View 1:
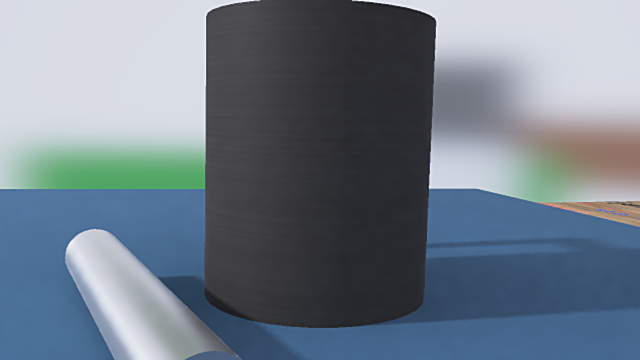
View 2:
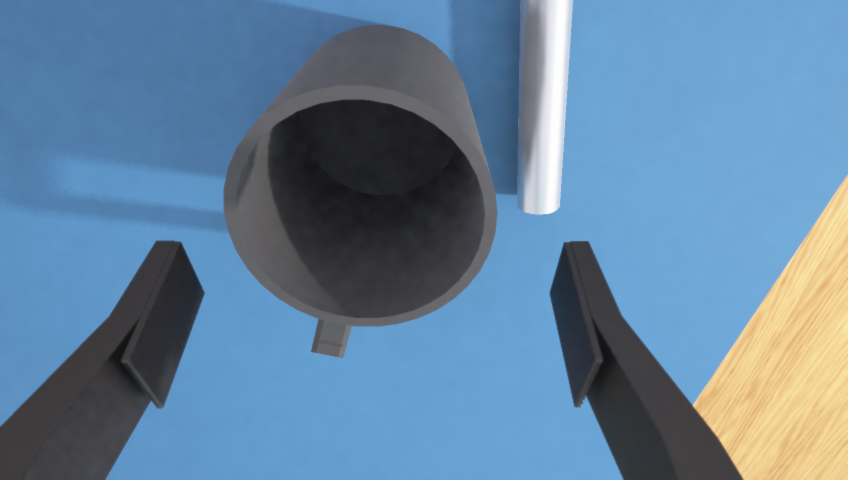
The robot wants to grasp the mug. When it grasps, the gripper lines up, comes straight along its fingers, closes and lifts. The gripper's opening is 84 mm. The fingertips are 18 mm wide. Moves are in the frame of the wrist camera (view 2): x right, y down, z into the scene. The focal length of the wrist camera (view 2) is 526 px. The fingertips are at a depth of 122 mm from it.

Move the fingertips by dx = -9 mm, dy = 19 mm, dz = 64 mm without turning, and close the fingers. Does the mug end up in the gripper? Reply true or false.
true

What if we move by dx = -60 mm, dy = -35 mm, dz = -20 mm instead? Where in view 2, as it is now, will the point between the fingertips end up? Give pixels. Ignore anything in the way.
(57, 95)

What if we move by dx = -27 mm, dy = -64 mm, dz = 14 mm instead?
(276, 17)

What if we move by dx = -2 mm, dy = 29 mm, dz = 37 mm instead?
(381, 358)

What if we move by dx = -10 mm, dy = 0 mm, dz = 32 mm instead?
(351, 262)
